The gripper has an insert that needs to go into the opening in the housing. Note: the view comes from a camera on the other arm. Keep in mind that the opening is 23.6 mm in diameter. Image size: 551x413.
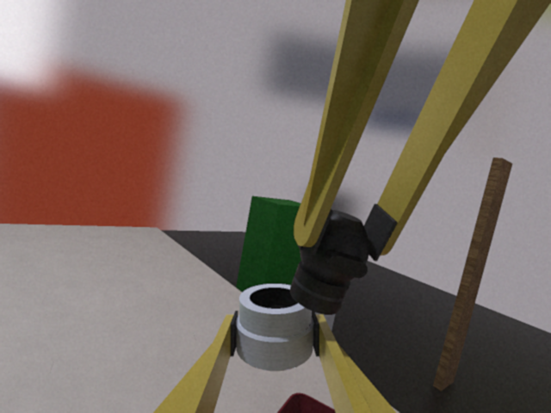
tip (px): [314, 299]
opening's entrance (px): [275, 297]
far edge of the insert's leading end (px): [313, 288]
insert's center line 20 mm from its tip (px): [331, 255]
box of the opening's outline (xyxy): [249, 287, 300, 308]
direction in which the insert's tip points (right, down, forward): [-0.31, 0.93, 0.20]
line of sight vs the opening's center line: 66°
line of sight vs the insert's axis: 66°
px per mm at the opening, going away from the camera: 0.9
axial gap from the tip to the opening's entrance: 6.1 mm
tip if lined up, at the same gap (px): [275, 284]
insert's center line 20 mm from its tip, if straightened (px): [315, 251]
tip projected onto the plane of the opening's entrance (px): [313, 313]

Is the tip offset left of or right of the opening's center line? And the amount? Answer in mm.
right, 16.8 mm

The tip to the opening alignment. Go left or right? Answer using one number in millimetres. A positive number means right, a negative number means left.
-16.8

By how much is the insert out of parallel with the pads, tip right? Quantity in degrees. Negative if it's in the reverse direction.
-4

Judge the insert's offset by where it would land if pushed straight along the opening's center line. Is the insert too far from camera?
No

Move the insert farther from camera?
Yes

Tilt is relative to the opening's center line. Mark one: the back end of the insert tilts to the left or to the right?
right

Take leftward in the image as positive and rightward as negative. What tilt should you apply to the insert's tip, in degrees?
-18°

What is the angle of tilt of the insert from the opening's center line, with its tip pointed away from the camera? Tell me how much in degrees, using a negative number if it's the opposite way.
3
